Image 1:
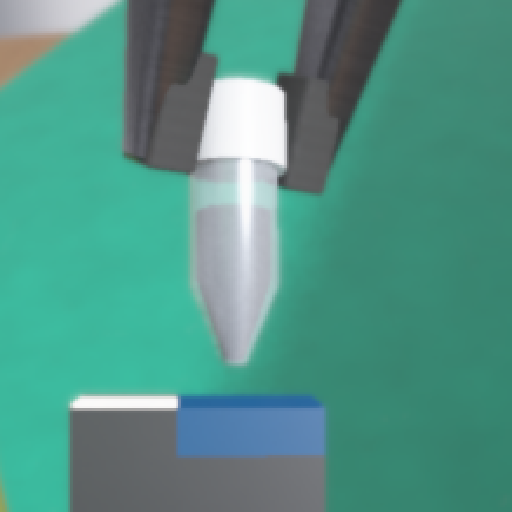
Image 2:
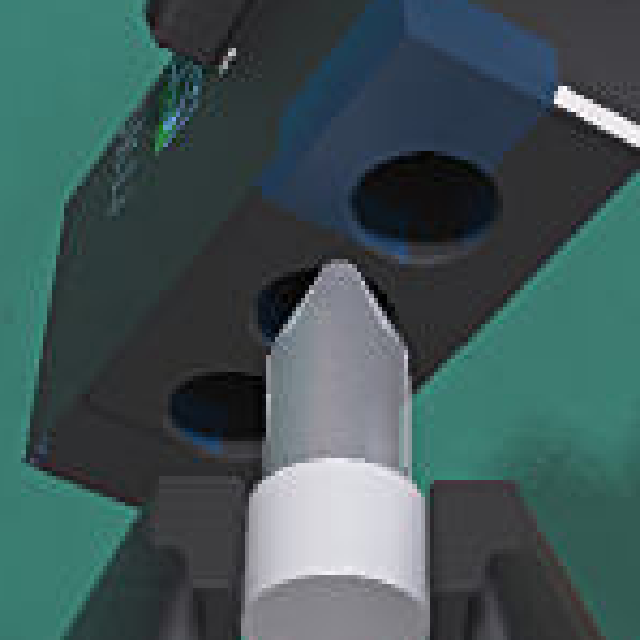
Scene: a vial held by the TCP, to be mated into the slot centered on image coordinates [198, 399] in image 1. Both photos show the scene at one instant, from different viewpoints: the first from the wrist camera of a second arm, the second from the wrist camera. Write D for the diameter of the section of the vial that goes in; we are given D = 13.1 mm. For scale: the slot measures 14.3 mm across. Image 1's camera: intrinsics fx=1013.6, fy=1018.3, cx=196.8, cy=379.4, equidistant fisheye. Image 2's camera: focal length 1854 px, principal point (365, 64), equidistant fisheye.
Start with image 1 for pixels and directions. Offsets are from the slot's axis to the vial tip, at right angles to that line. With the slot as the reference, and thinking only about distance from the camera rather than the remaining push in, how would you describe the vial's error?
Further from the camera than the target

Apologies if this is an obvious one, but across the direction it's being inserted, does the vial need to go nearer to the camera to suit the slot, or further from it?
nearer

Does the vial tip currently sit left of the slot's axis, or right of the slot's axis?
right
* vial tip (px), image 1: (234, 365)
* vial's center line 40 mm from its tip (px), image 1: (232, 102)
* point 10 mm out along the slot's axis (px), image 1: (198, 328)
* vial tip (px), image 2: (339, 272)
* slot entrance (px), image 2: (424, 210)
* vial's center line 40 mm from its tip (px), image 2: (335, 617)
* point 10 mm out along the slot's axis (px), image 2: (427, 283)
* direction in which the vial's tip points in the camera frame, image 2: [0.00, -0.64, 0.77]
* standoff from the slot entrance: 5 mm
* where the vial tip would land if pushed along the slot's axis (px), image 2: (340, 234)
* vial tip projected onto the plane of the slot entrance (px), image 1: (234, 401)

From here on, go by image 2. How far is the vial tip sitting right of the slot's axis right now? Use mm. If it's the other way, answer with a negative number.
-8

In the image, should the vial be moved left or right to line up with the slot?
Right

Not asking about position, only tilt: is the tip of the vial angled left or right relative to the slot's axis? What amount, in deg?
0°
